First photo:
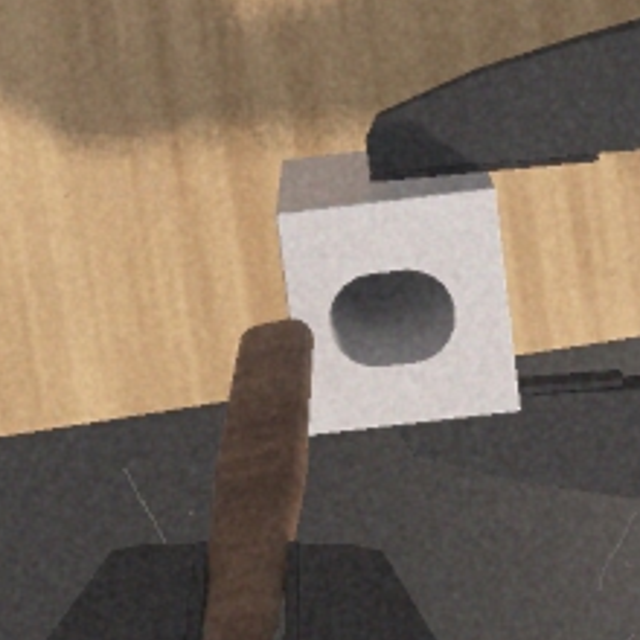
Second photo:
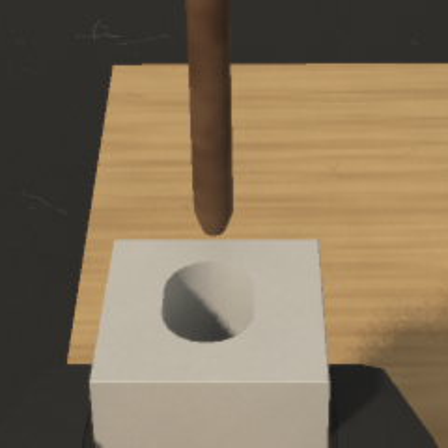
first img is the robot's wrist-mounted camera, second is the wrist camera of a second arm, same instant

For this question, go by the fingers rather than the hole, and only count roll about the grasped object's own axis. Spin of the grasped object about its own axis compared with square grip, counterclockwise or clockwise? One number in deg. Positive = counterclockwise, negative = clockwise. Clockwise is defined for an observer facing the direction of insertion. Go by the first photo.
13
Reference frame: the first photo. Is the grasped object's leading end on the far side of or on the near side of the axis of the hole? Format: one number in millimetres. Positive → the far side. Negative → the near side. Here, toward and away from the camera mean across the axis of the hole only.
1.4
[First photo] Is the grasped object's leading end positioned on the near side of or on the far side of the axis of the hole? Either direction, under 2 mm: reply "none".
none
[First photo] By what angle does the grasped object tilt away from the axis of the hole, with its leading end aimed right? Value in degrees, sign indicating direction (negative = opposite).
1
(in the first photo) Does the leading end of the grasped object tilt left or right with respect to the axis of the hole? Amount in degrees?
Right, 1°
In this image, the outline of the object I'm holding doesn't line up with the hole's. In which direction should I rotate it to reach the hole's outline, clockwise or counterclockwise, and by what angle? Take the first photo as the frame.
Clockwise, 6°.
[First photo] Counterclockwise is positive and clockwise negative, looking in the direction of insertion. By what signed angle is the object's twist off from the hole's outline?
+6°
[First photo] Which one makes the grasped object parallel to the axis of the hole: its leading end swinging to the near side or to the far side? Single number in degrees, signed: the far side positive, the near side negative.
0
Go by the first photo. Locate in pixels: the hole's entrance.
(392, 318)
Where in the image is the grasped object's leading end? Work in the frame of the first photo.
(277, 333)
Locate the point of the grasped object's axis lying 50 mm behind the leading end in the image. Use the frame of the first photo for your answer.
(260, 473)
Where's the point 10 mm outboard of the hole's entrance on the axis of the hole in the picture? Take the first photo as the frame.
(395, 340)
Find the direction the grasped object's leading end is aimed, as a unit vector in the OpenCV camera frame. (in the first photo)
[0.02, -0.11, 0.99]
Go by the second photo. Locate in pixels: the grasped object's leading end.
(213, 224)
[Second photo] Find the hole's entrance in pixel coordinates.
(208, 300)
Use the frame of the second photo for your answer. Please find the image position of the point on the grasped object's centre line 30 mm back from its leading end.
(208, 50)
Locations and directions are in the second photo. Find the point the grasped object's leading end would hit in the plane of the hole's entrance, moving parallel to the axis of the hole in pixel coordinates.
(213, 232)
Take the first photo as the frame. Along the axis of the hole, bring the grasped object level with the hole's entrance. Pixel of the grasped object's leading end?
(277, 330)
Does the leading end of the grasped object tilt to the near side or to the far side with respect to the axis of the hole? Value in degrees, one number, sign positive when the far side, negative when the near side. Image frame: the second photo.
-1
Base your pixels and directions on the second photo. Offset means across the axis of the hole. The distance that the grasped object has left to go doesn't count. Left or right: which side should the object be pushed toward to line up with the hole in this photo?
left
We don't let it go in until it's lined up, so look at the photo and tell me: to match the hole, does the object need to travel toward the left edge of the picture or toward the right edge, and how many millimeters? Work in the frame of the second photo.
Toward the left edge, 1.0 mm
